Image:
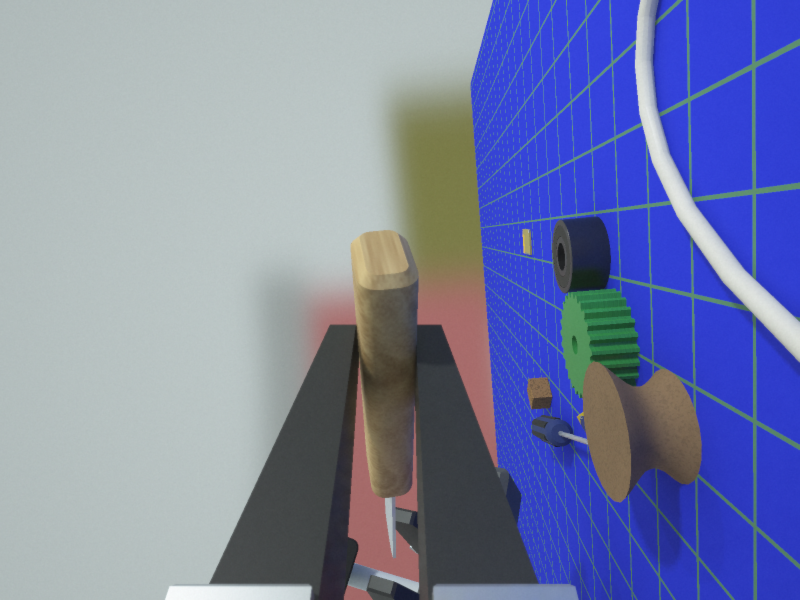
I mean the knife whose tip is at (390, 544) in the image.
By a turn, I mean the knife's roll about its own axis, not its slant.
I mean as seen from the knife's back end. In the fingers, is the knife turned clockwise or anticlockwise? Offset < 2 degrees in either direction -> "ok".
Anticlockwise
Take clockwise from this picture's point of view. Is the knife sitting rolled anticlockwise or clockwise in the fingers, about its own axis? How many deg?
Anticlockwise, 10 degrees
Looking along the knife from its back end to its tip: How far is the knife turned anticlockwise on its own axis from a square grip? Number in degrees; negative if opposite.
10
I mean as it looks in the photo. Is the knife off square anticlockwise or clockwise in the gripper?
Anticlockwise
